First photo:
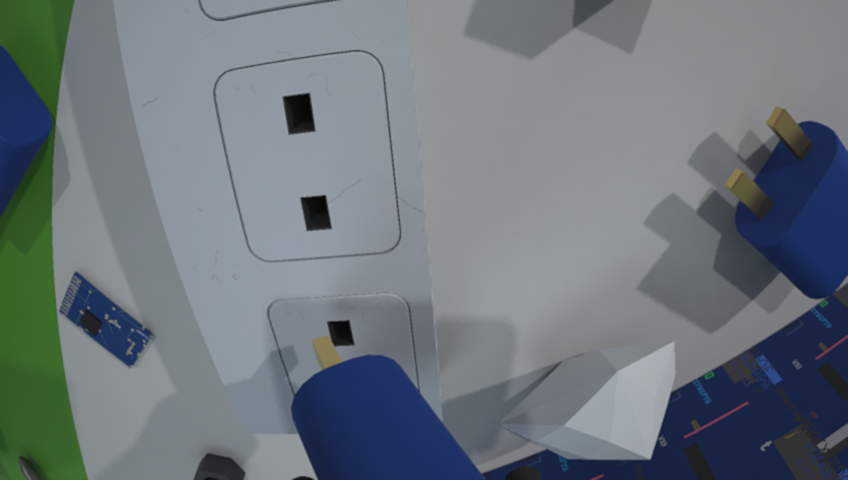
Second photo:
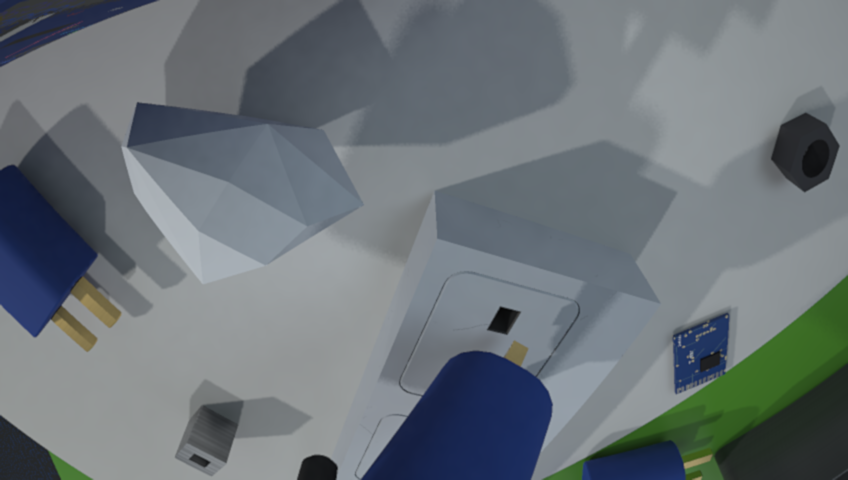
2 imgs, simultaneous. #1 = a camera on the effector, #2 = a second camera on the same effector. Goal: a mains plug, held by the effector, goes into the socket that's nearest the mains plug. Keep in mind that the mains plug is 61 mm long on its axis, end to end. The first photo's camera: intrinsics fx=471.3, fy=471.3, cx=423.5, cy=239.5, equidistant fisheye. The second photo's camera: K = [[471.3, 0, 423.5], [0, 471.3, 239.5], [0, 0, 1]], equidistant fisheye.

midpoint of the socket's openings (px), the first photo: [348, 366]
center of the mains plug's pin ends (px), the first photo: [330, 378]
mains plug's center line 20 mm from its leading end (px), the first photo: [360, 435]
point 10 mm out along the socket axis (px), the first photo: [344, 392]
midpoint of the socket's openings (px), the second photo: [486, 351]
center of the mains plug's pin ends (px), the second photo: [496, 382]
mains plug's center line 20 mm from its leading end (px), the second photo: [470, 433]
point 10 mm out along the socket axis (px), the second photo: [490, 380]
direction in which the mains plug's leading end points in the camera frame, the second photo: [0.40, -0.32, 0.86]
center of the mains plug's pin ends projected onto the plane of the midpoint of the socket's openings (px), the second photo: [493, 360]
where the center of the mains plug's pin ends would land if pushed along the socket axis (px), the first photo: [334, 358]

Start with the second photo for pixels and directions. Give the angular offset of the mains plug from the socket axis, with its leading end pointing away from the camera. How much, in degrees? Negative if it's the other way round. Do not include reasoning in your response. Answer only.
16

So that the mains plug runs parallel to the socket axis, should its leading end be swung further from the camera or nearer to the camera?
nearer

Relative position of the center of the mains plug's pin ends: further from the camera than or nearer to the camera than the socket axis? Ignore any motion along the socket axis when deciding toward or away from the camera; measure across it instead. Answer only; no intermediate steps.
further

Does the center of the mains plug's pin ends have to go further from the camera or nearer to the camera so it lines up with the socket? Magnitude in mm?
nearer, 4.1 mm

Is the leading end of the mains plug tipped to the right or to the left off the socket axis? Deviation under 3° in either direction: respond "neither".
right

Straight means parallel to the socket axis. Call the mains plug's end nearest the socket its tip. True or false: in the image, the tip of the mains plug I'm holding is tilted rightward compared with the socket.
True
